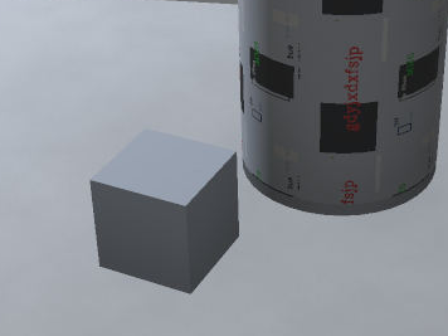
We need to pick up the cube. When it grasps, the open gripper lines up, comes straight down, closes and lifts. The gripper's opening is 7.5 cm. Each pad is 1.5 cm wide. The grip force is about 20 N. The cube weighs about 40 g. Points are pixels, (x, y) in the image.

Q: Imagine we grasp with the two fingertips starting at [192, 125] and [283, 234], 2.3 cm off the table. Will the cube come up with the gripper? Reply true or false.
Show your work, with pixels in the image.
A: Way in: clear.
The fingers overlap it by 1.2 cm from their tips.
They only catch its edge, so the first finger pushes it aside.
Answer: false
